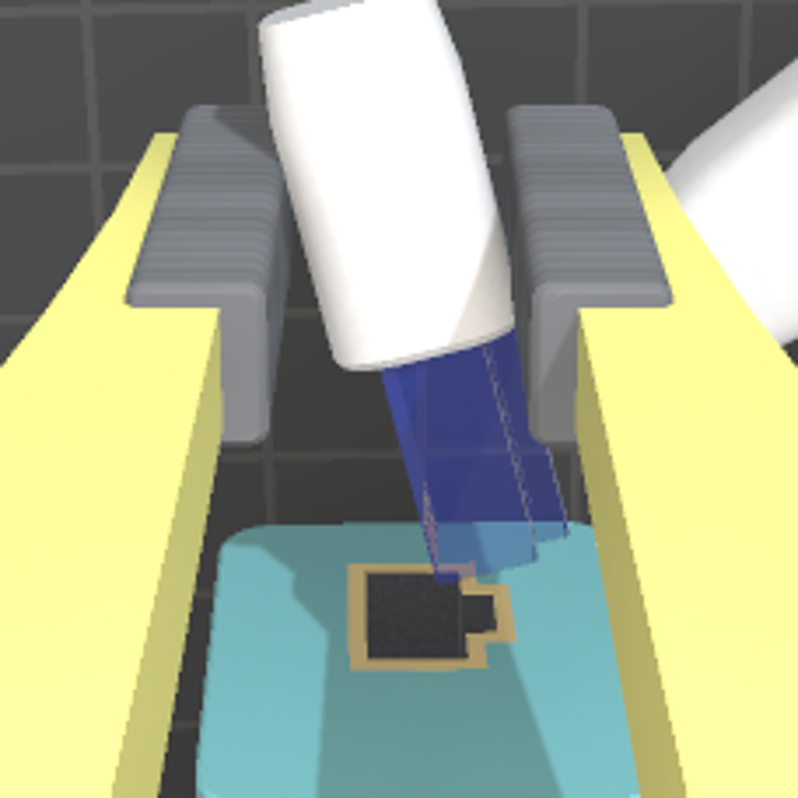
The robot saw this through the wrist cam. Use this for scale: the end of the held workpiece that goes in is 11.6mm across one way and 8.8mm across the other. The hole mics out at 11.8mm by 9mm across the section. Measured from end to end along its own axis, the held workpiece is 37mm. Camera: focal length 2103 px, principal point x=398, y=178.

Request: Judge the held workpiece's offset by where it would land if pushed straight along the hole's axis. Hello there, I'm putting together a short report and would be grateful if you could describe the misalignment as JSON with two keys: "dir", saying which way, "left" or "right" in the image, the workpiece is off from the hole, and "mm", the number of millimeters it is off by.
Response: {"dir": "right", "mm": 4.8}

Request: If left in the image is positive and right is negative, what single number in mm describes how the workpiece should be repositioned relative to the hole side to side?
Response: +4.8 mm

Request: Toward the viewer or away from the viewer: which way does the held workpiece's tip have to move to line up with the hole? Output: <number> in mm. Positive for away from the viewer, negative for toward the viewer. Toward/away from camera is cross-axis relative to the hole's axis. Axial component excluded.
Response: 4.8

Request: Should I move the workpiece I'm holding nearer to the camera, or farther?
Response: I should move it farther.

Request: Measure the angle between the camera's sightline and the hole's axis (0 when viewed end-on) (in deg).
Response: 60 deg

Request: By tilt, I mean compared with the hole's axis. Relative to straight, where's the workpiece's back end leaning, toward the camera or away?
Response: It's leaning away from the camera.

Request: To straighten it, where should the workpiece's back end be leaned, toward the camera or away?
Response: It should be leaned toward the camera.

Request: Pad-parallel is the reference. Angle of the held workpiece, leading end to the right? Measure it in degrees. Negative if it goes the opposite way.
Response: 14

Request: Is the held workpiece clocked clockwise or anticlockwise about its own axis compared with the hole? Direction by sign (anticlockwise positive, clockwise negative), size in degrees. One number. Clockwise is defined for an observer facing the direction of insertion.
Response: -2

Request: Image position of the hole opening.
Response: x=414, y=614

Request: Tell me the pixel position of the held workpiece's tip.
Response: x=486, y=544

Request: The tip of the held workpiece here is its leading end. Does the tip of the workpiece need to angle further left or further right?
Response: Further left

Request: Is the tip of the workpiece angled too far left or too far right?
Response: Too far right

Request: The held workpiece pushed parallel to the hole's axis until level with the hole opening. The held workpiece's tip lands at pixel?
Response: x=484, y=652

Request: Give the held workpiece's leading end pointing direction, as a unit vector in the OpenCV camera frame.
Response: [0.25, 0.96, 0.16]

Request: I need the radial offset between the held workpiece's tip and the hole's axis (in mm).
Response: 6.8 mm
